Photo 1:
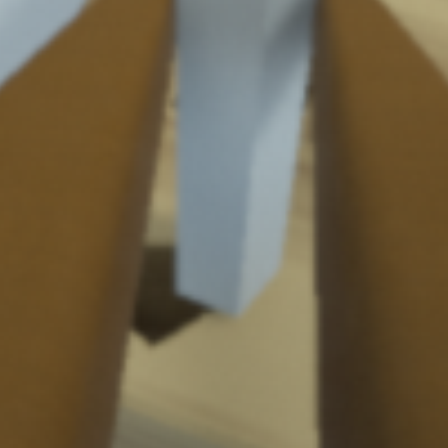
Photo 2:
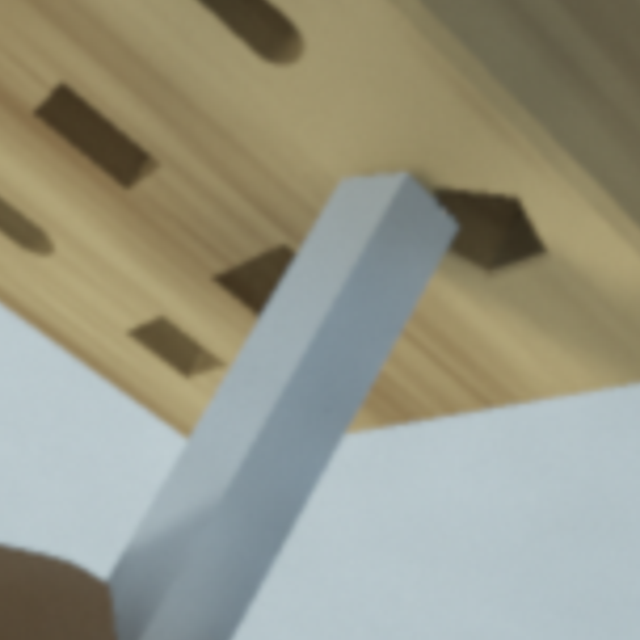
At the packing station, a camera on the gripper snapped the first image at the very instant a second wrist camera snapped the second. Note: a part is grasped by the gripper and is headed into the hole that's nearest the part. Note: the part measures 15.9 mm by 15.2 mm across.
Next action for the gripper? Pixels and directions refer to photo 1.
Swing the part's tail end 2° left, pivoting on its tip. Twist it 17° clockwise, as seen from its tail end. Shift the part 10.2 mm left and 2.3 mm closer to the camera. Then slide it straight in.
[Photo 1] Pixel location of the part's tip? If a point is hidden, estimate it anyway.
(224, 265)
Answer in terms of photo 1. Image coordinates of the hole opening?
(157, 288)
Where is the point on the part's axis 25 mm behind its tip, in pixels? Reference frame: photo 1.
(229, 183)
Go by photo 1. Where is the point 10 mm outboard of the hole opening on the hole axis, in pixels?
(154, 258)
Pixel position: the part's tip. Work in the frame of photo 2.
(398, 210)
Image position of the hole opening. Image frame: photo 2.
(479, 233)
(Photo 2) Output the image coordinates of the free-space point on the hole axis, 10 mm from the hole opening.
(448, 297)
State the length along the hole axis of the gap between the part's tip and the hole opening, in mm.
0.5
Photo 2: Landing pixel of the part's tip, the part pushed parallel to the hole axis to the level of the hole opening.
(400, 208)
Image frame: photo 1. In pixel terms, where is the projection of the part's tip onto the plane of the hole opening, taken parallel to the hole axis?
(224, 267)
